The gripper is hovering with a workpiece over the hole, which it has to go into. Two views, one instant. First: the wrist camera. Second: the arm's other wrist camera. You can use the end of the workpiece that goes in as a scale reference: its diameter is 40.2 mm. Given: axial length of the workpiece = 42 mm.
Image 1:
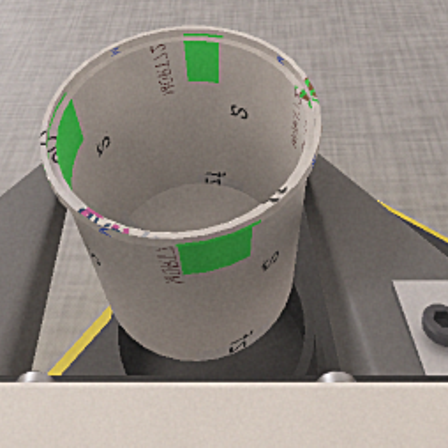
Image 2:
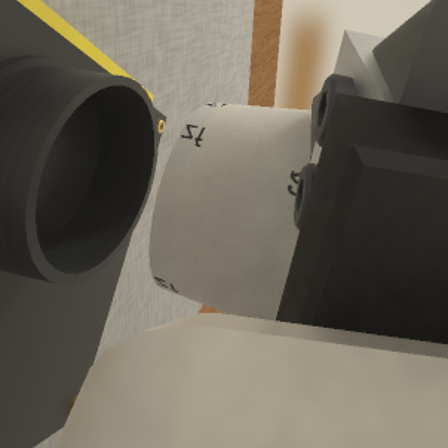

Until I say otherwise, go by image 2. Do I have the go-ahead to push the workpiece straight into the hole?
Yes. It's lined up and straight, so slide it straight in.
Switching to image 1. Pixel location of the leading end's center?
[198, 260]
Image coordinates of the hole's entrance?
[210, 320]
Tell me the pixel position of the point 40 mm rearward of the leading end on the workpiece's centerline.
[180, 122]
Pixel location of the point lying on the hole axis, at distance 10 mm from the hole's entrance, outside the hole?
[205, 293]
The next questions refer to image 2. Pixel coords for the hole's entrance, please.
[108, 176]
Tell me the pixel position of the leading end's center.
[195, 191]
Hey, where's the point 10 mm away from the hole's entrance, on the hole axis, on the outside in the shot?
[148, 183]
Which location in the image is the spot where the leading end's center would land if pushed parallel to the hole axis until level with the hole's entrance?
[108, 174]
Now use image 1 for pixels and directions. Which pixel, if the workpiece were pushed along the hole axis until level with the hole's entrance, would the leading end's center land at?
[209, 320]
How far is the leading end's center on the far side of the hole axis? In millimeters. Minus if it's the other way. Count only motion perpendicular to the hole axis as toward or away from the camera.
0
